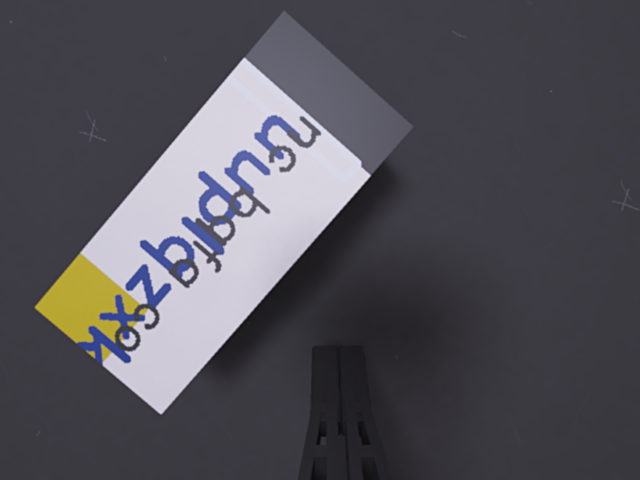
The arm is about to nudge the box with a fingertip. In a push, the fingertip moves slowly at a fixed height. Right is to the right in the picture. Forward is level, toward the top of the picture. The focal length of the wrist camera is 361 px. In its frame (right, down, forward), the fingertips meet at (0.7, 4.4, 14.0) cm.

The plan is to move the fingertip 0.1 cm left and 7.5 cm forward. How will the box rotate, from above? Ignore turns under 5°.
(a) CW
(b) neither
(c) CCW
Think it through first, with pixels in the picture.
The push goes from (337, 353) to (336, 157).
In the picture, it goes mostly up.
The center of mass is at (240, 219). Projected to the push's height, it's at (247, 219).
The push's line passes right of the center of mass.
Pushing up, right of the center of mass, turns it counterclockwise.
Answer: c
